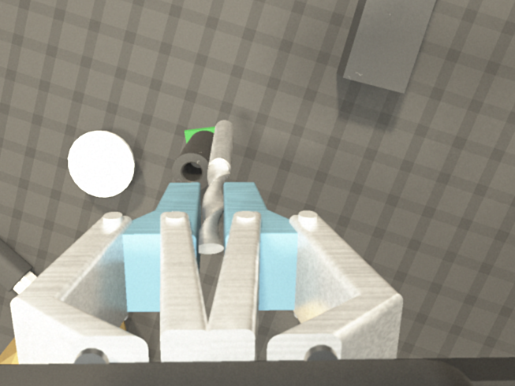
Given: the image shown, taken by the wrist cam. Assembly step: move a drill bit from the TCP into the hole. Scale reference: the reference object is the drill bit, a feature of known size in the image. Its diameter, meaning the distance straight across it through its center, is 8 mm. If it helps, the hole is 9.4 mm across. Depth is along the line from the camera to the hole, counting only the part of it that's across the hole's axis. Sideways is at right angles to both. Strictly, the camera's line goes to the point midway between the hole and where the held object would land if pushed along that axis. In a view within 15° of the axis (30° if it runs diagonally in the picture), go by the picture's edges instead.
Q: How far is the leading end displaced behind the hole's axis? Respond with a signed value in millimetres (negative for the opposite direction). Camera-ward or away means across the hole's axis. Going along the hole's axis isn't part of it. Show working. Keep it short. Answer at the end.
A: Leading end at (224, 128), hole at (191, 172)
Gap along the axis ≈ 14.8 mm
Pushed straight in, it lands at (228, 119)
Its miss has a component of 63.3 px toward the viewer
Scale that way ≈ 2.05 px/mm
Offset = 63.3 / 2.05 = 30.9 mm
Final answer: -30.9
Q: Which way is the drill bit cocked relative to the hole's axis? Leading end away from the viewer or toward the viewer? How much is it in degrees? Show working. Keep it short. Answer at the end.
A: Leading end at (224, 128)
50 mm back along its center line: (216, 191)
If it were straight, that would be at (207, 167)
The difference has a component of 18.1 px away from the viewer
At about 2.86 px/mm, that's 18.1 / 2.86 = 6.3 mm
Its tail end leans asin(6.3 / 50) = 7° that way, so its leading end points toward the viewer
Final answer: 7 deg toward
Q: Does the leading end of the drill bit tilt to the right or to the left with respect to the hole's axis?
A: Left
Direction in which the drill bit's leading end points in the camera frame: [0.04, -0.44, 0.90]
